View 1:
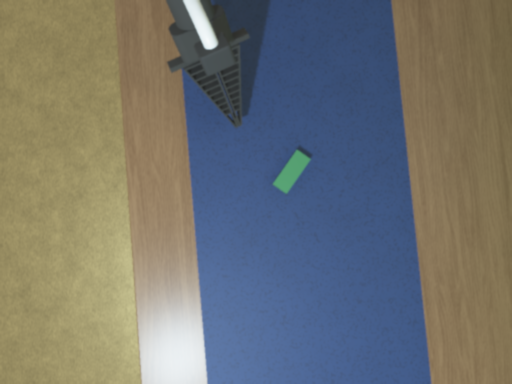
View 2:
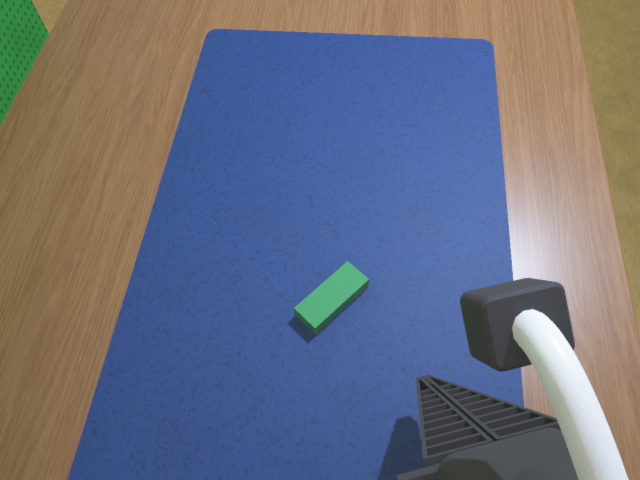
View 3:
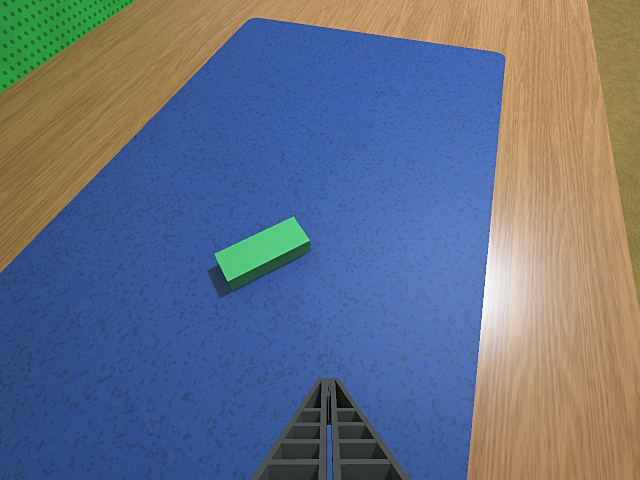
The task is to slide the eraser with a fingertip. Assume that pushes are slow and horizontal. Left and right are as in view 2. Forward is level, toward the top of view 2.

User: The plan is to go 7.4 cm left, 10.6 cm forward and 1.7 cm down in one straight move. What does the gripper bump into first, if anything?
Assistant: The eraser
